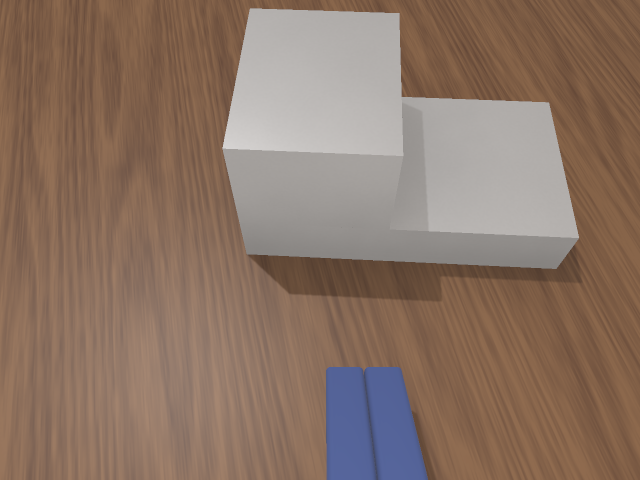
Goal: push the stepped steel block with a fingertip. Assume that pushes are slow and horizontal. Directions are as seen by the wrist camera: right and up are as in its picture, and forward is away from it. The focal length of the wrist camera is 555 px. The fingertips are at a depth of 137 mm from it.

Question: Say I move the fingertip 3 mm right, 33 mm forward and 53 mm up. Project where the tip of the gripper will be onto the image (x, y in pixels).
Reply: (364, 181)

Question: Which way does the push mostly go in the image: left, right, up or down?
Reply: up

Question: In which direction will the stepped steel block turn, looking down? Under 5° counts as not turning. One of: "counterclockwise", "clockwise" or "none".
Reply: none

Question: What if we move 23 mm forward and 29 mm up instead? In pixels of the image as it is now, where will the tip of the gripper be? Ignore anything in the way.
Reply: (356, 261)
